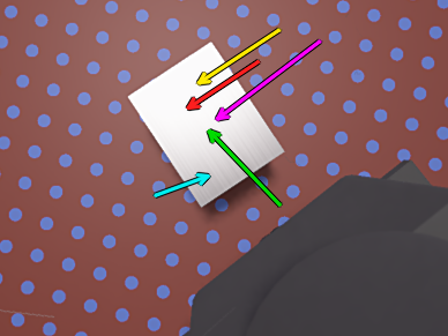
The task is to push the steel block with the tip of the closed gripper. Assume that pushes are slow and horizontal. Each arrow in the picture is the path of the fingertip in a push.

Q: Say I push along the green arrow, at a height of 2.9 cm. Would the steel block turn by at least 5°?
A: No
